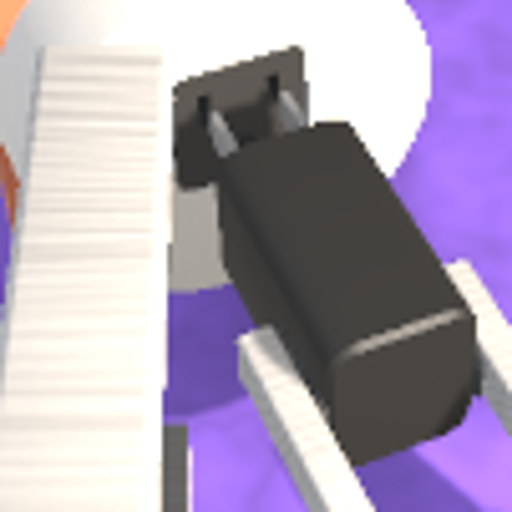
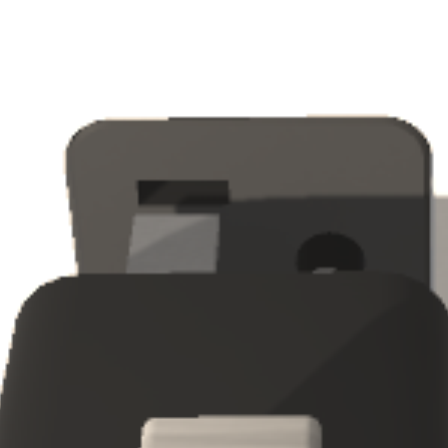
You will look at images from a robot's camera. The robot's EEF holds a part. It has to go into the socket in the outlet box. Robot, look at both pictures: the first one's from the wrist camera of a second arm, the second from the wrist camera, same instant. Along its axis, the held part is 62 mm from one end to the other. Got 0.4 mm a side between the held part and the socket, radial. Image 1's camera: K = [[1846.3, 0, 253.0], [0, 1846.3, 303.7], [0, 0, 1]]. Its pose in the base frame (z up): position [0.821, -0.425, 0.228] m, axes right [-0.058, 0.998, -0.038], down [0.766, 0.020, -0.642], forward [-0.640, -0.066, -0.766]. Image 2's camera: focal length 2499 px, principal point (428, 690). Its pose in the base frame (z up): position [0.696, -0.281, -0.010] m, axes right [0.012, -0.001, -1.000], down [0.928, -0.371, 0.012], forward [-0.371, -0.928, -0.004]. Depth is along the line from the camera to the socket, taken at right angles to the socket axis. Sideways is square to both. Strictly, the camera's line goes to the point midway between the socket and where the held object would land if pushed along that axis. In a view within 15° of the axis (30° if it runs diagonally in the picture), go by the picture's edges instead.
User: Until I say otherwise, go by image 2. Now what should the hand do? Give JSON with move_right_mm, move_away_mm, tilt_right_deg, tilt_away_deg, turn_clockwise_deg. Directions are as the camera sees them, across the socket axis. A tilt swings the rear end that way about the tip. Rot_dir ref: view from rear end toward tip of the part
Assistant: {"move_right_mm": 0.2, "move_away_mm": 0.1, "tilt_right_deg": 0, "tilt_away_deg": 0, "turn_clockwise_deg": 0}
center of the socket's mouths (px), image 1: (240, 121)
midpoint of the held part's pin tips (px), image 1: (250, 135)
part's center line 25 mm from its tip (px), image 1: (308, 233)
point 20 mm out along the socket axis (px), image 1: (285, 197)
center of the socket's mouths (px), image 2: (255, 263)
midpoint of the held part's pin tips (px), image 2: (250, 291)
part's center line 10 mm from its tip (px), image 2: (244, 367)
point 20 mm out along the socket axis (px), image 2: (244, 415)
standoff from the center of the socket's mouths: 4.1 mm
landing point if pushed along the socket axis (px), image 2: (252, 262)
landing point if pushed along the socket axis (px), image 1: (241, 120)
